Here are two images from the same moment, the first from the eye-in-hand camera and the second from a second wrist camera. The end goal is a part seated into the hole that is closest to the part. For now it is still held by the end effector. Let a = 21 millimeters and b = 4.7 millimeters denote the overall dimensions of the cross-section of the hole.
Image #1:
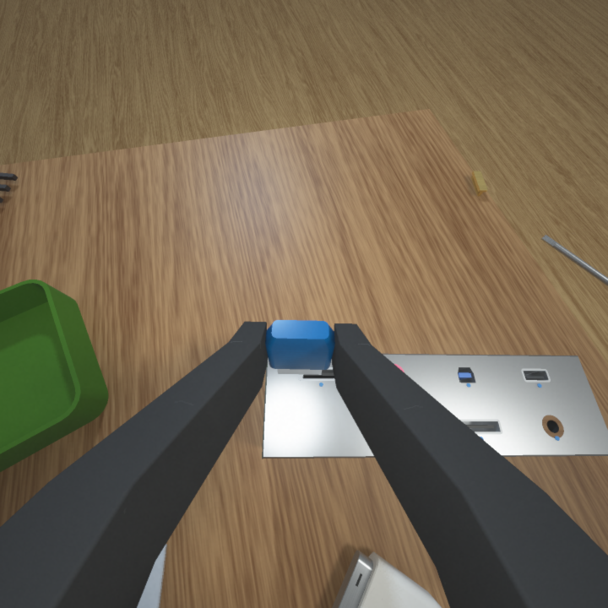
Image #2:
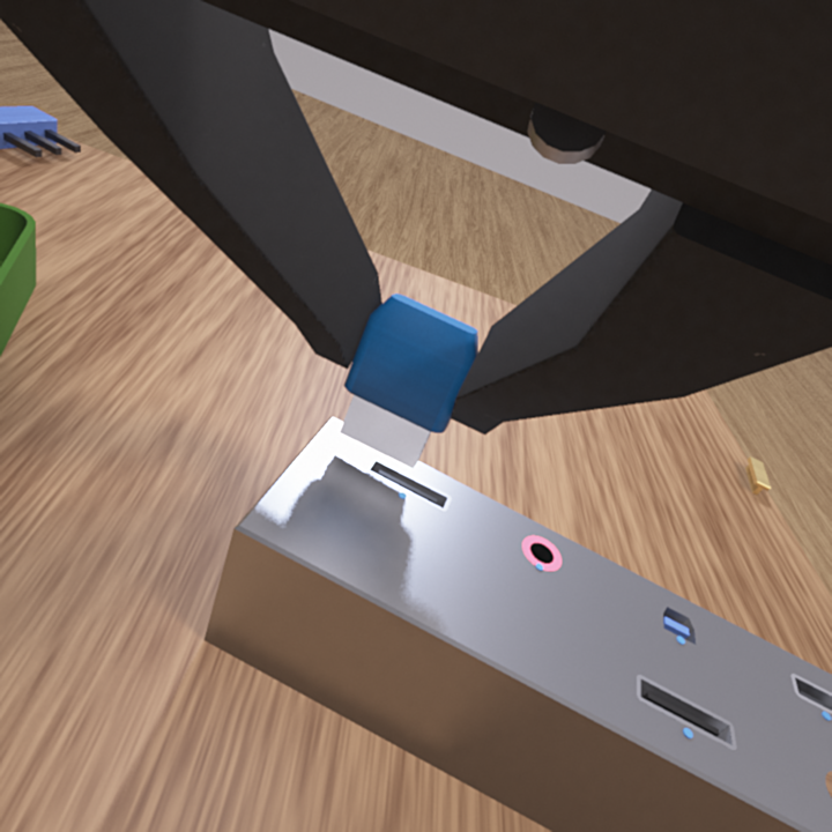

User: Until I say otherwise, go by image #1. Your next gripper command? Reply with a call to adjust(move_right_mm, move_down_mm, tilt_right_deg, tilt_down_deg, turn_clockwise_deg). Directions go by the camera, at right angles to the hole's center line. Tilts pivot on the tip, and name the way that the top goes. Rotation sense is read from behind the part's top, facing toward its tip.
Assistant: adjust(10.9, 0.9, 2, 14, -1)
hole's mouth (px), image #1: x=320, y=373
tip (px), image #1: x=299, y=370
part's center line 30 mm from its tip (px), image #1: x=300, y=338
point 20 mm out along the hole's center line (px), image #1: x=326, y=366
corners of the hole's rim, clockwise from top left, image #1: x=299, y=369, x=341, y=369, x=341, y=378, x=299, y=378
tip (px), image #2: x=378, y=448
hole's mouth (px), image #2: x=408, y=484
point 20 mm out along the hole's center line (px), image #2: x=437, y=425
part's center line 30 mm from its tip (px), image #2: x=423, y=340
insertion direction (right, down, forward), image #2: [-0.34, 0.75, 0.57]
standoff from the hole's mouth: 5.0 mm
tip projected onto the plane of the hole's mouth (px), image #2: x=372, y=462
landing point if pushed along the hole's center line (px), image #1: x=299, y=371
